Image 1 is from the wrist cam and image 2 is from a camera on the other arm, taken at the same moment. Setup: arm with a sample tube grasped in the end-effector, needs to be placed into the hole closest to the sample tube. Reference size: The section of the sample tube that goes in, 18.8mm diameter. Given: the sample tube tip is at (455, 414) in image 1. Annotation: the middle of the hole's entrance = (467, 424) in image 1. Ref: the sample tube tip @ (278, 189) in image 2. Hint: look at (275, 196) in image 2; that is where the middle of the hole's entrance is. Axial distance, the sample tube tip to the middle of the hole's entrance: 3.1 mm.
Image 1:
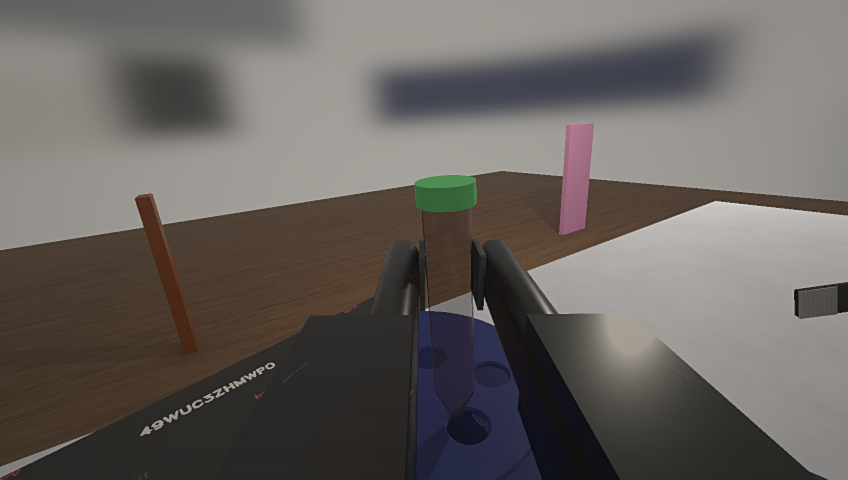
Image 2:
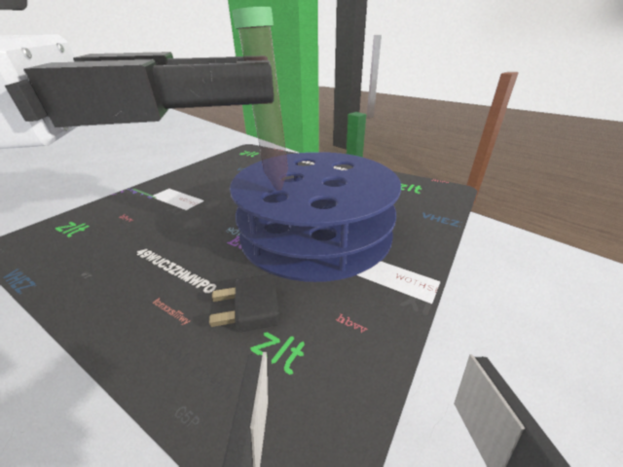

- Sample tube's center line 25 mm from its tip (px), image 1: (453, 373)
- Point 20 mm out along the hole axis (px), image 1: (466, 390)
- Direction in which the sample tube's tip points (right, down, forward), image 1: [0.07, 0.93, 0.36]
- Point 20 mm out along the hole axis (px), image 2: (272, 172)
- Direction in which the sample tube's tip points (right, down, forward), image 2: [0.07, 0.83, 0.56]
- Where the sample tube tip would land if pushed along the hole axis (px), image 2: (279, 192)
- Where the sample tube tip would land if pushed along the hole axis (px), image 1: (455, 419)
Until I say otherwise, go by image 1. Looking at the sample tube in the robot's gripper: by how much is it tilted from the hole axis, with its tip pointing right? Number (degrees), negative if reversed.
0
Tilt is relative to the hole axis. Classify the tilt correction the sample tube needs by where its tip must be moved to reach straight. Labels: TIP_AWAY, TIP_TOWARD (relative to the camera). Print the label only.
TIP_TOWARD
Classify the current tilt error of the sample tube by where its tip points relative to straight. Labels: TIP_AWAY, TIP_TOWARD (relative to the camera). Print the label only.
TIP_AWAY
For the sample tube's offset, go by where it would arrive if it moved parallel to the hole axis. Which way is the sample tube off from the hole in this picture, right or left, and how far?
Left, 6 mm
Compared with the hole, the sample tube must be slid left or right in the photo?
Right
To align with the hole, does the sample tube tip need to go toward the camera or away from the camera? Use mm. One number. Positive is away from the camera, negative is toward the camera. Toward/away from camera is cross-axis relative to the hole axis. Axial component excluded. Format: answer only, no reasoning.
-3
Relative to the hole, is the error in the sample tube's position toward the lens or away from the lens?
Away from the lens
